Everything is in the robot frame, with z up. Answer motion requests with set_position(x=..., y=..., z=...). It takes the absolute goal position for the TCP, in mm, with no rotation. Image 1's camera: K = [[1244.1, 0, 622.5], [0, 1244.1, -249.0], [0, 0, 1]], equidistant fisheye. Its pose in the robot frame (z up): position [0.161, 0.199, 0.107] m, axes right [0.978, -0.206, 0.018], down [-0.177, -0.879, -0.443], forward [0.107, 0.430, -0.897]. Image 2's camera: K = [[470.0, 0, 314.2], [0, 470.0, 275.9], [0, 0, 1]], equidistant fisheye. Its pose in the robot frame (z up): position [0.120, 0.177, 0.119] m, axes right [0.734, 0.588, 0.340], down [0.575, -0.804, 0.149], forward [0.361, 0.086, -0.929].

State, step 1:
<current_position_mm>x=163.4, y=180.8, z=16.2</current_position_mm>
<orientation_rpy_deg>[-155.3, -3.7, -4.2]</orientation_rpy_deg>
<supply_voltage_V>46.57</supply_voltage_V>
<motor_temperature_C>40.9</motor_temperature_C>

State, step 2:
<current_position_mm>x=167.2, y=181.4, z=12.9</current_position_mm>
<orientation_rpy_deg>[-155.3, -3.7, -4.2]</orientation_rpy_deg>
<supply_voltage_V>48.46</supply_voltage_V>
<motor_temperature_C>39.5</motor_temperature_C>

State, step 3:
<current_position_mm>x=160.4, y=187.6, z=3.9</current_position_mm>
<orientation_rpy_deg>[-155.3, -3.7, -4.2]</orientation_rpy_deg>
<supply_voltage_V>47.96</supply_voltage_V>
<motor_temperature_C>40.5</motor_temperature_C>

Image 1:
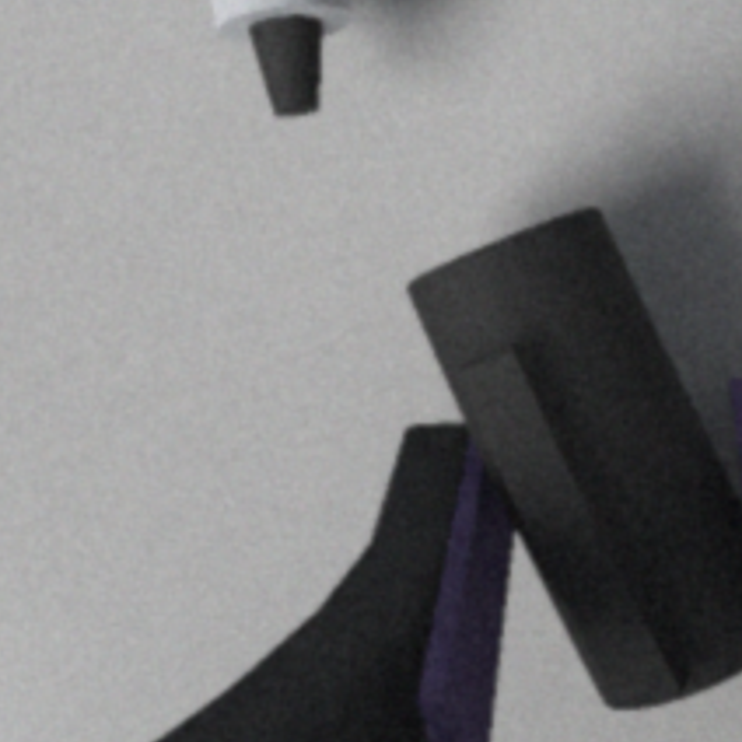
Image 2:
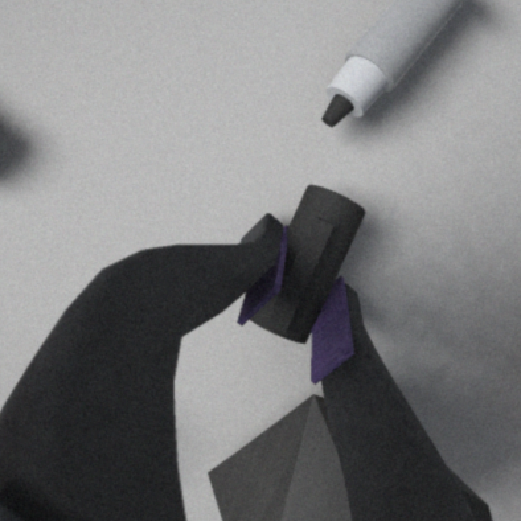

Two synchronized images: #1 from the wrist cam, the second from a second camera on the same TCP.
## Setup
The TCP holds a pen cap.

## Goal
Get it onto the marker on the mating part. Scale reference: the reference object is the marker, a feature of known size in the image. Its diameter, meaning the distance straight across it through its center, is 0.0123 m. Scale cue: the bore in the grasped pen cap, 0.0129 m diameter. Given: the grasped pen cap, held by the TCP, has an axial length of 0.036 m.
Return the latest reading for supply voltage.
47.96 V

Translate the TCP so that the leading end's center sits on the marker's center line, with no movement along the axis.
set_position(x=146.5, y=187.6, z=4.5)
